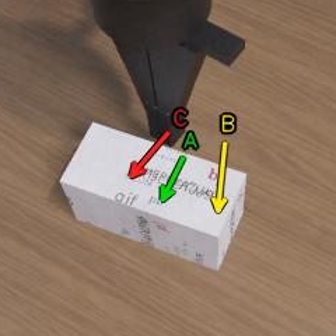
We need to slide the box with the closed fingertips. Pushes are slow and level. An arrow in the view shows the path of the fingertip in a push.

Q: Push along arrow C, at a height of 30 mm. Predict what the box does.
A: It slides, and turns counterclockwise by about 25° (seen from above).
